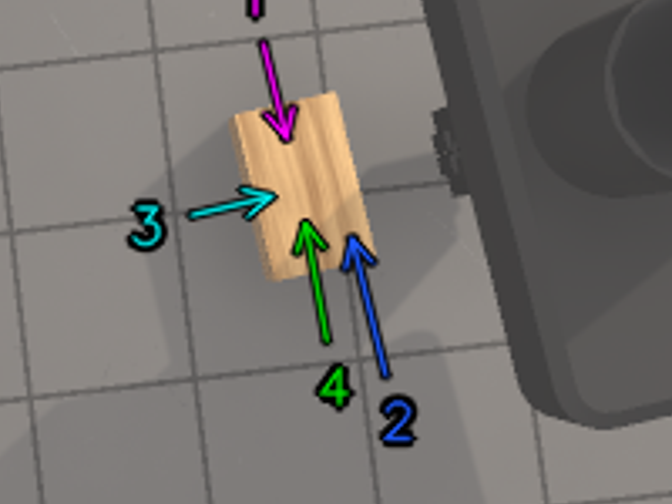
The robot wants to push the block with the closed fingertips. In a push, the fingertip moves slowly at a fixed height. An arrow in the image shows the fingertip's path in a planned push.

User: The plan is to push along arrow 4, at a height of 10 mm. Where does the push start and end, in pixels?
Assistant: From (326, 341) to (305, 223)

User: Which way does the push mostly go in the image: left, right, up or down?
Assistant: up

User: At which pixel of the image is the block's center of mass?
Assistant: (300, 187)

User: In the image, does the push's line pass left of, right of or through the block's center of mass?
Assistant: Through it

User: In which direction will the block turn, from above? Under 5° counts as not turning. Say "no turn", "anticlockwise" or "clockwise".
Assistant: no turn
